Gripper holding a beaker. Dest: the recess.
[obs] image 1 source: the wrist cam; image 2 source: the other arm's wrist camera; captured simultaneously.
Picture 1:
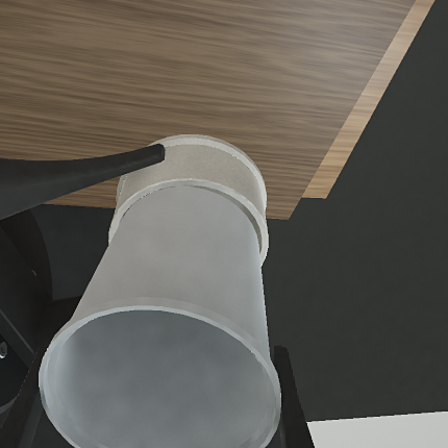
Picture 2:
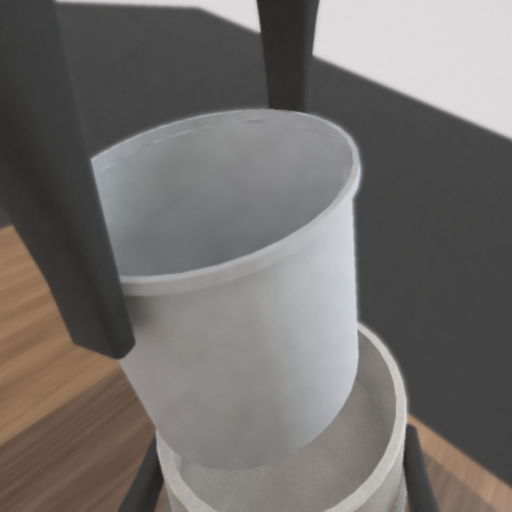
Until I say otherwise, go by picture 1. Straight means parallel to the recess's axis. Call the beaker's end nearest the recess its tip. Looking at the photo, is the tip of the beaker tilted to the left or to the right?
To the right.
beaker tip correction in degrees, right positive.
-4.7
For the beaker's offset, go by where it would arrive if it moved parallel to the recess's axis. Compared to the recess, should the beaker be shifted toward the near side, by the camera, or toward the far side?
Toward the far side, 6 mm.
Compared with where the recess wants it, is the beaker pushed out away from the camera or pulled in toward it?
Pulled in
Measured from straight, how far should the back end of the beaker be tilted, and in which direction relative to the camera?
4.1°, away from the camera
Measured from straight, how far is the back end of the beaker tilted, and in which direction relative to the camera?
4.1°, toward the camera
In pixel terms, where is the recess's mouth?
x=188, y=245
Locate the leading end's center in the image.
x=187, y=248
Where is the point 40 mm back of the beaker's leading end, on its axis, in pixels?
x=162, y=379
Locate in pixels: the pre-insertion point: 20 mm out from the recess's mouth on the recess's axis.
x=184, y=299
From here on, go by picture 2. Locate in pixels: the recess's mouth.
x=284, y=392
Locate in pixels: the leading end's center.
x=256, y=358
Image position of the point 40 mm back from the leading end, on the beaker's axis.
x=213, y=194
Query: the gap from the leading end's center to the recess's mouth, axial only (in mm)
7 mm
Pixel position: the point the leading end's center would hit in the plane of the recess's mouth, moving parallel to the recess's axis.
x=258, y=383
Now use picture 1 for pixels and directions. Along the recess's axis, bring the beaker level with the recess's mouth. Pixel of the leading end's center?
x=188, y=230
